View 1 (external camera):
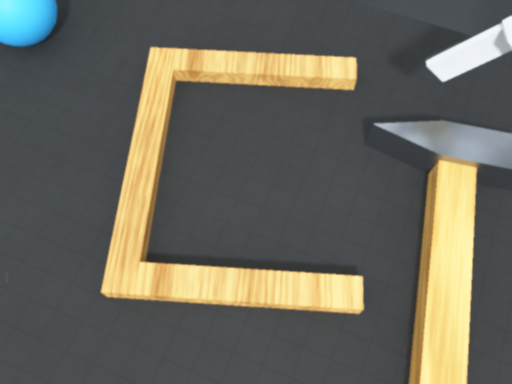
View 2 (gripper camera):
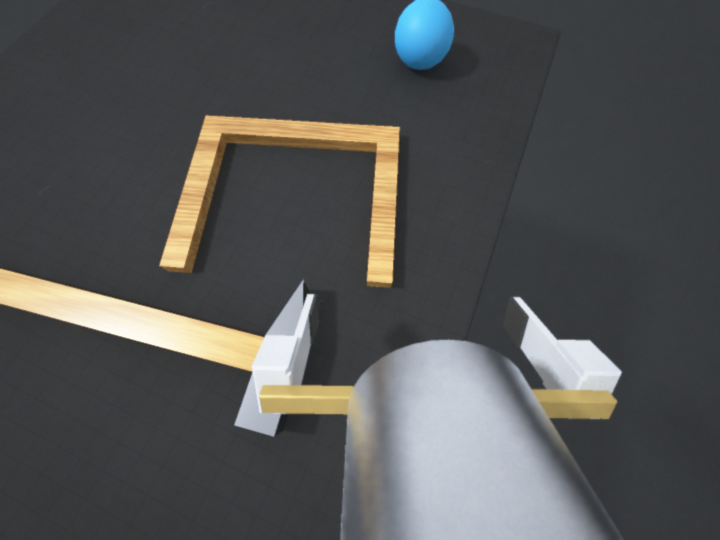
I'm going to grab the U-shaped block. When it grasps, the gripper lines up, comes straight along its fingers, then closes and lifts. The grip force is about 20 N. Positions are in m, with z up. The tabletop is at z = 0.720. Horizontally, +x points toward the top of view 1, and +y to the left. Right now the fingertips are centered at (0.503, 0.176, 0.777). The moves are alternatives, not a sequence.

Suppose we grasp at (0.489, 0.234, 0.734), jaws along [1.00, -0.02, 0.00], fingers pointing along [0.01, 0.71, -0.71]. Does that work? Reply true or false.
true

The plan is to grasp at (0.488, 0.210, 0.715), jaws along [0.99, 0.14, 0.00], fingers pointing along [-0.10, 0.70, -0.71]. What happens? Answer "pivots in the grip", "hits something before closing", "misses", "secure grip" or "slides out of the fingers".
hits something before closing

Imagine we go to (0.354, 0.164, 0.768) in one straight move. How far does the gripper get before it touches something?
All the way

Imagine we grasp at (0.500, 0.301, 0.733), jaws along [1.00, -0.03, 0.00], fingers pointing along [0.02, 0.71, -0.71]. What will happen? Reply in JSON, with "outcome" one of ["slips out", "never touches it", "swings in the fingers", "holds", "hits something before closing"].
{"outcome": "holds"}

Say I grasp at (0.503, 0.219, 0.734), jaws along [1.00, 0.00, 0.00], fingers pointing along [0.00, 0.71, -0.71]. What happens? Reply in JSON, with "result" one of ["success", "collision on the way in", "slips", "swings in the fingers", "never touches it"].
{"result": "success"}
